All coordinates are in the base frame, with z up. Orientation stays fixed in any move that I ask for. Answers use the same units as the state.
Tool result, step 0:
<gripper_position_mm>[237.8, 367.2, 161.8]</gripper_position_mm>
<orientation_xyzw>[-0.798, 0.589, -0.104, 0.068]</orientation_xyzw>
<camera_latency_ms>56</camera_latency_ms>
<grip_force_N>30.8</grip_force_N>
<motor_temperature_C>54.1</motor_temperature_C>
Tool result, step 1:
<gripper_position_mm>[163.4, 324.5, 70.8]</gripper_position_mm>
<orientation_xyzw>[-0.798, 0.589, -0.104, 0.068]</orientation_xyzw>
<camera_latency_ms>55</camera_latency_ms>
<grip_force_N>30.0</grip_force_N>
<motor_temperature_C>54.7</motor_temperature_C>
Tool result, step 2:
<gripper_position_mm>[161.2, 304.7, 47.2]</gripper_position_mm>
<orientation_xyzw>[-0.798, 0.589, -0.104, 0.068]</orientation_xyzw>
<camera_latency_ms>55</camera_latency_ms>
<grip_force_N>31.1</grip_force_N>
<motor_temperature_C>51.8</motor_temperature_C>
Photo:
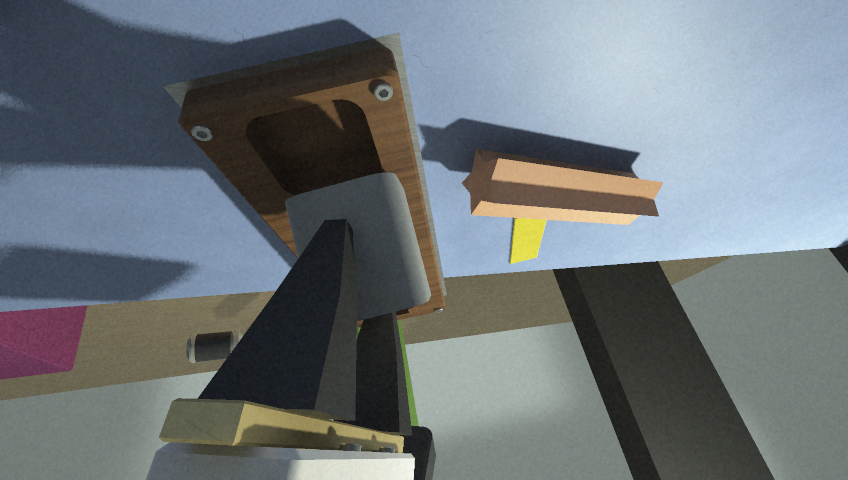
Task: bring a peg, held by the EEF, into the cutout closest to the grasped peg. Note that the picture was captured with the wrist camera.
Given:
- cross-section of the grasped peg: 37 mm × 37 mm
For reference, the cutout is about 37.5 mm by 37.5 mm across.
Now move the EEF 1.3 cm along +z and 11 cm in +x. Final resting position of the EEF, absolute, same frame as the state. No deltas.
[271.2, 304.7, 60.2]
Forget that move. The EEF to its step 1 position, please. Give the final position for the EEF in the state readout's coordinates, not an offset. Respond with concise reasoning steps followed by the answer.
Now at [161.2, 304.7, 47.2]
Move by [2.2, 19.8, 23.6]
x: 161.2 + 2.2 = 163.4
y: 304.7 + 19.8 = 324.5
z: 47.2 + 23.6 = 70.8
Answer: [163.4, 324.5, 70.8]
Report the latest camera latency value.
55 ms
